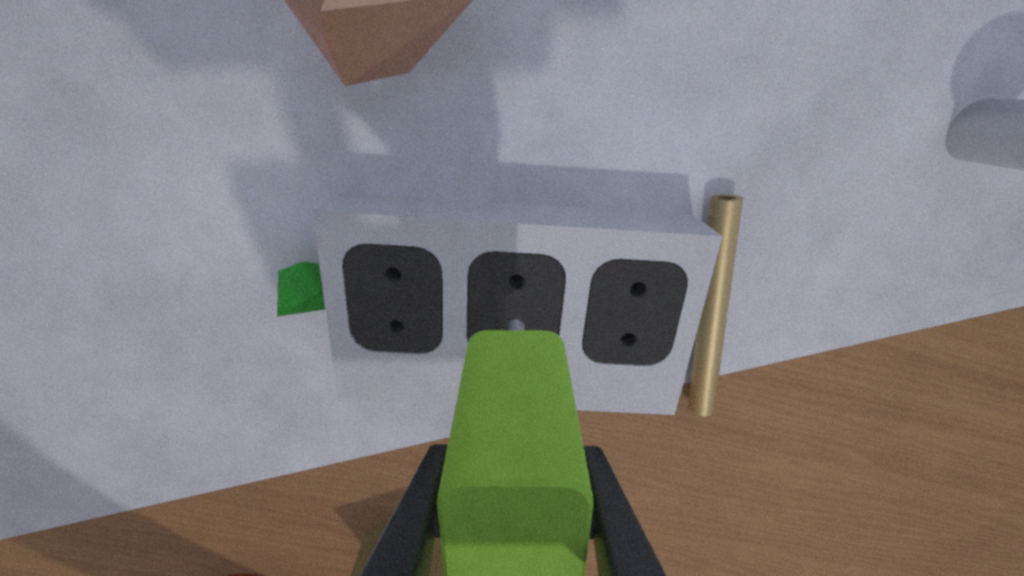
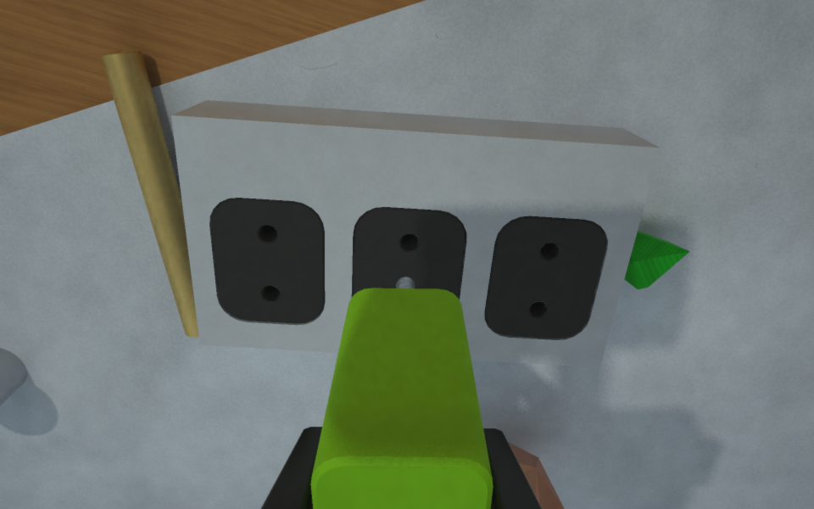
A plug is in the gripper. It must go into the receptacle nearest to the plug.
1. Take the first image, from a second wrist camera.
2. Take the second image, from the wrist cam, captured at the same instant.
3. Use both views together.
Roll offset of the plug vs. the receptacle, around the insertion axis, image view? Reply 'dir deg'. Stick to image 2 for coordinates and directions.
ccw 3

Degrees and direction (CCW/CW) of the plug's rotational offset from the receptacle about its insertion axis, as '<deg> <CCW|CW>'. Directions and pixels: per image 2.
3 CCW

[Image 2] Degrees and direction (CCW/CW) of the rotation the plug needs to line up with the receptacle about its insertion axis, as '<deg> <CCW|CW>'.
3 CW

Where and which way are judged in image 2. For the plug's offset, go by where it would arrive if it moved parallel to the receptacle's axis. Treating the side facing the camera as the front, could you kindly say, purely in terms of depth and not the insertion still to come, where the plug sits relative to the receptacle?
In front of it
